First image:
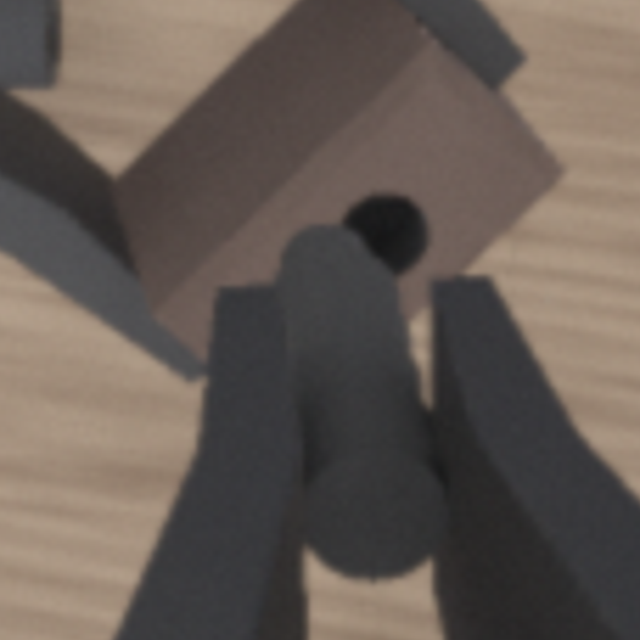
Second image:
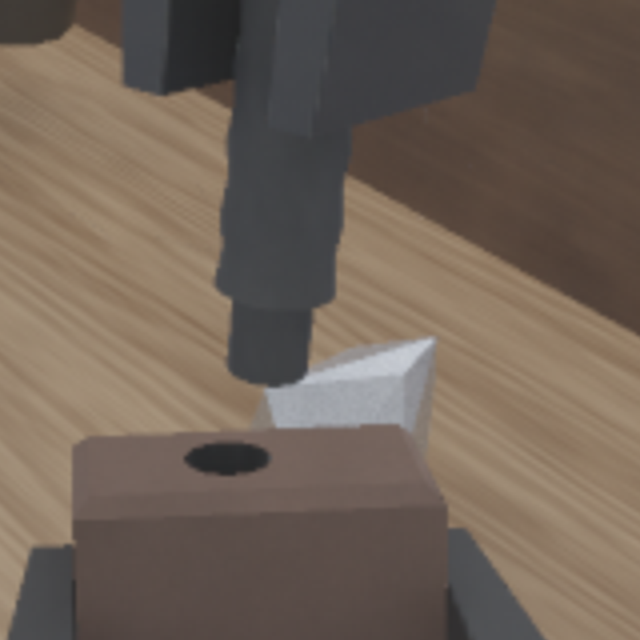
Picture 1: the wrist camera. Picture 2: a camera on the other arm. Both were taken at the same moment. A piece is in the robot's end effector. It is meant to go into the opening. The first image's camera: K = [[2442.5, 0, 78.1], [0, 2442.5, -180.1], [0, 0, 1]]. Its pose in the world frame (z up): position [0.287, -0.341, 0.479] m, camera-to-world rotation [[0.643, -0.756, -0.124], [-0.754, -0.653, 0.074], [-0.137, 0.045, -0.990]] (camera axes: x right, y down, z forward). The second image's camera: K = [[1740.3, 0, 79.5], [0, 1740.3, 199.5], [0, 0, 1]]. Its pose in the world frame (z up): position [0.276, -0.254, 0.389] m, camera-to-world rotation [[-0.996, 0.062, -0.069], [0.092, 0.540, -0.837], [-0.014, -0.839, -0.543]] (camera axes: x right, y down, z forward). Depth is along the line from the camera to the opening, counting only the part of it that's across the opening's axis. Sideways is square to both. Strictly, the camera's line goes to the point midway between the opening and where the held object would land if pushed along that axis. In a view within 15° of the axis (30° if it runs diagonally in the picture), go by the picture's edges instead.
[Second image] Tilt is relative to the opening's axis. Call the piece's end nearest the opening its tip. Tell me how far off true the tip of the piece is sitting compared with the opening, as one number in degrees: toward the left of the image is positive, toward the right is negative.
6.1°
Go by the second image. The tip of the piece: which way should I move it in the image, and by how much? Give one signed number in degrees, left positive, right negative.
-6.1°
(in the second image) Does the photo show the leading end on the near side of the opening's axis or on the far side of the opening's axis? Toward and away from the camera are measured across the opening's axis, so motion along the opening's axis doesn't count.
Near side
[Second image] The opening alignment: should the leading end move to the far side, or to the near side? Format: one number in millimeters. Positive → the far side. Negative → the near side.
6.9
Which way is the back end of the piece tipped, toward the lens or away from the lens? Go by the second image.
Toward the lens
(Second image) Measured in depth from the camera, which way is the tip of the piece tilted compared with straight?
Away from the camera
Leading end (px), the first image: (324, 262)
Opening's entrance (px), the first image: (383, 237)
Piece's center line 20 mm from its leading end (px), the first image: (351, 399)
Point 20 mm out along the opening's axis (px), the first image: (451, 357)
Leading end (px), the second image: (266, 371)
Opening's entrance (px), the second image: (227, 458)
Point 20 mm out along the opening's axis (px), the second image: (222, 233)
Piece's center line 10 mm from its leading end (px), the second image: (278, 254)
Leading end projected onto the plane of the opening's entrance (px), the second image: (268, 490)
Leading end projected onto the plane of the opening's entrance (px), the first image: (295, 204)
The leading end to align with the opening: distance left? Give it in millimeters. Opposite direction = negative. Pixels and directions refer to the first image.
-4.8
